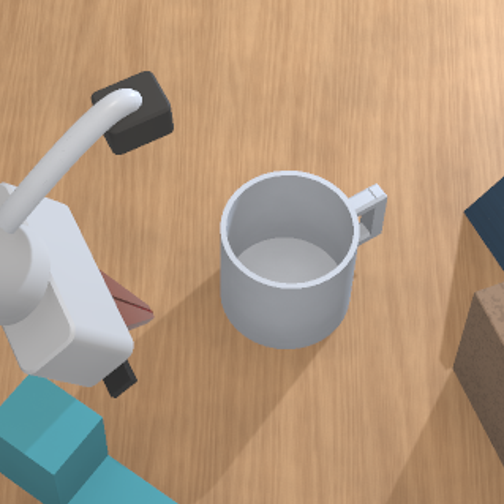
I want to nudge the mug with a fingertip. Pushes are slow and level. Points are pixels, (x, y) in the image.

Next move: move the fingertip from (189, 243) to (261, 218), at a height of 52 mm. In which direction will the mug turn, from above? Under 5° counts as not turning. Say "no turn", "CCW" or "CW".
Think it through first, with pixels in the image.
In the image, it goes mostly right.
The center of mass is at (294, 262). Projected to the push's height, it's at (296, 246).
The push's line passes above the center of mass.
Pushing right, above the center of mass, turns it clockwise.
Answer: CW
